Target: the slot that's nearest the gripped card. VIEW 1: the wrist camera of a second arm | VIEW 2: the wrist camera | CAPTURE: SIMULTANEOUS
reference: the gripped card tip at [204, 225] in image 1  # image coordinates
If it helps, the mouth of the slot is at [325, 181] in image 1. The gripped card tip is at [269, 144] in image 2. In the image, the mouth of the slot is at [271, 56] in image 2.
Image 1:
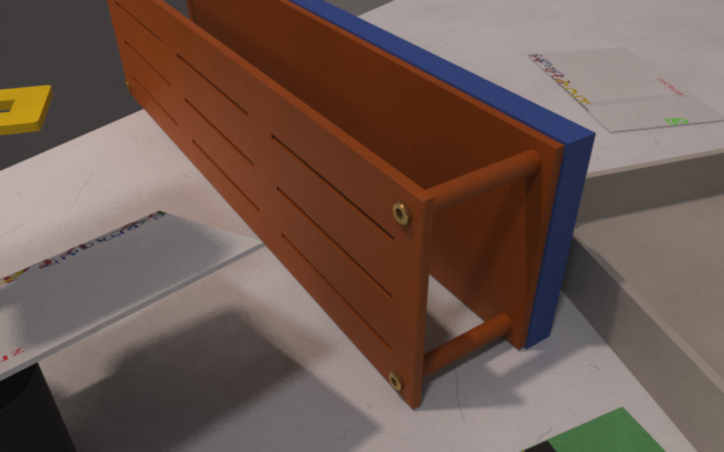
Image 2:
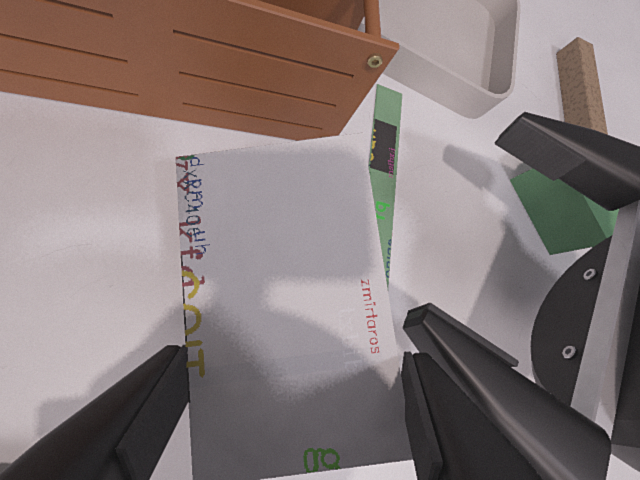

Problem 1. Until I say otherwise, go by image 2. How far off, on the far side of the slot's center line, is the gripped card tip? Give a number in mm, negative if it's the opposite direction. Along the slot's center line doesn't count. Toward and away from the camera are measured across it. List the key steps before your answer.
Image 2: leading end at [269, 144], slot at [271, 56]
Image 1: leading end at [204, 225], slot at [325, 181]
Let g be the gap along the axis, d the offset away from image 2's camera, and s the offset to the right in image 2
s ≈ -0.1 mm
In image 2 it looks 22.1 mm out along the axis: 0.73 g + 0.68 d = 22.1
In image 1 it looks 0.3 mm across the axis (down is positive): 0.89 d + 0.45 s = 0.3
Solving: g = 29.9 mm, d = 0.4 mm
Answer: 0.4
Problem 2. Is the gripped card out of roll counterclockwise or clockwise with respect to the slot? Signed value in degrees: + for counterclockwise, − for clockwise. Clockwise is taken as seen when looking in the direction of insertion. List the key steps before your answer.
Across its leading end, its midline runs from [180, 156] to [357, 133]
Matched to the slot, that would run from [170, 140] to [350, 148]
So it's rolled about 21° counterclockwise
Answer: 21
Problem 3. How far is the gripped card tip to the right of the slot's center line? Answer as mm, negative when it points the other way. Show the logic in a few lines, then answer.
Leading end at [269, 144], slot at [271, 56]
Gap along the axis ≈ 29.9 mm
Pushed straight in, it lands at [271, 57]
Its miss has a component of 0.2 px left
Scale that way ≈ 3.32 px/mm
Offset = 0.2 / 3.32 = 0.1 mm
Answer: -0.1
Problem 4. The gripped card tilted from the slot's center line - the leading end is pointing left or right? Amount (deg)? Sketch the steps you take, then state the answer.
Leading end at [269, 144]
50 mm back along its center line: [288, 322]
If it were straight, that would be at [265, 325]
The difference has a component of 22.8 px right
At about 3.95 px/mm, that's 22.8 / 3.95 = 5.8 mm
Its tail end leans asin(5.8 / 50) = 7° that way, so its leading end points left
Answer: Left, 7°
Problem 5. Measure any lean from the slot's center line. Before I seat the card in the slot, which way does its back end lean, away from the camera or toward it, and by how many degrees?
Away from the camera, by 3 degrees.
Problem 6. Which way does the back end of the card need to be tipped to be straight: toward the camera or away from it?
The back end needs to be tipped toward the camera.
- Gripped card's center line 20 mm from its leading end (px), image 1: [115, 266]
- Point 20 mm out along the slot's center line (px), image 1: [247, 209]
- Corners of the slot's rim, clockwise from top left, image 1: [272, 133], [392, 235], [392, 242], [272, 139]
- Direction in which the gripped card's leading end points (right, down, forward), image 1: [0.76, -0.41, 0.51]
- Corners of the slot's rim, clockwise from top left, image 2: [175, 29], [352, 74], [350, 78], [175, 35]
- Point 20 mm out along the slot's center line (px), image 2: [270, 113]
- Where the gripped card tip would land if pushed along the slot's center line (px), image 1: [325, 183]
